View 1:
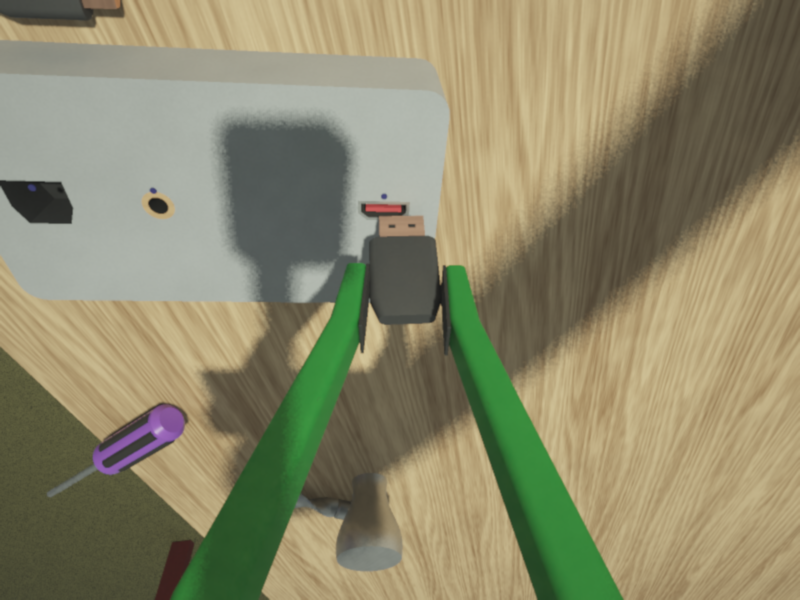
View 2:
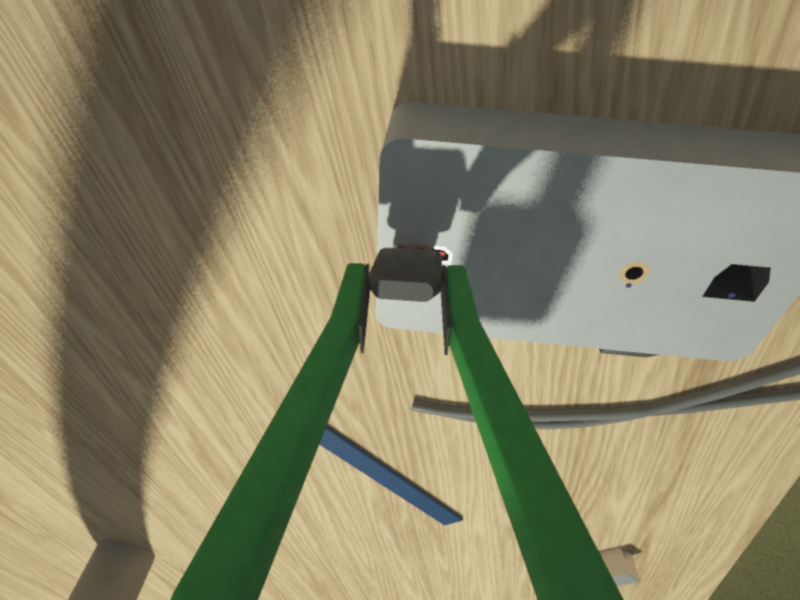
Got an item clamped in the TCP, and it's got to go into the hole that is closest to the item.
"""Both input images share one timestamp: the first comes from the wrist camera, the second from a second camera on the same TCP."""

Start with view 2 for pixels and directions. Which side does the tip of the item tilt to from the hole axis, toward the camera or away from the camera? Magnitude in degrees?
18° away
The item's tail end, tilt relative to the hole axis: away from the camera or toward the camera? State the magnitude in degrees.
18° toward
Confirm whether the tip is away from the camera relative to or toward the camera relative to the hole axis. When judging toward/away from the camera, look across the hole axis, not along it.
Toward
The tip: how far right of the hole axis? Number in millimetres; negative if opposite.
-5.6
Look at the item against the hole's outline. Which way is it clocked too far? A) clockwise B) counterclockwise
B
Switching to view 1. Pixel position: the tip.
(401, 220)
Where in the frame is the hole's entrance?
(383, 210)
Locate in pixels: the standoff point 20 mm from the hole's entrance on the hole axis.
(384, 247)
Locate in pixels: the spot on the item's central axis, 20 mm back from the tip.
(404, 272)
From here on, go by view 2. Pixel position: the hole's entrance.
(428, 253)
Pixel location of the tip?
(411, 250)
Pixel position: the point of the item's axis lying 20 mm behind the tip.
(407, 270)
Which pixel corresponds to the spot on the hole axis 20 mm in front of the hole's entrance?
(425, 291)
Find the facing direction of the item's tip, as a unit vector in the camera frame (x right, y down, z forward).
[0.09, -0.39, 0.91]
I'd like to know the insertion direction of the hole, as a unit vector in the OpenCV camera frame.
[0.09, -0.66, 0.75]
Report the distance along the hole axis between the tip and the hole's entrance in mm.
1.9 mm
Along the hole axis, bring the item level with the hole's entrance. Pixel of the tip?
(412, 247)
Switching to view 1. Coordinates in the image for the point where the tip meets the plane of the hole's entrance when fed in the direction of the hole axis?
(400, 216)
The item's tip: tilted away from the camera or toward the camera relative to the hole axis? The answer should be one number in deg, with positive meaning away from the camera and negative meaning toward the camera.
-18
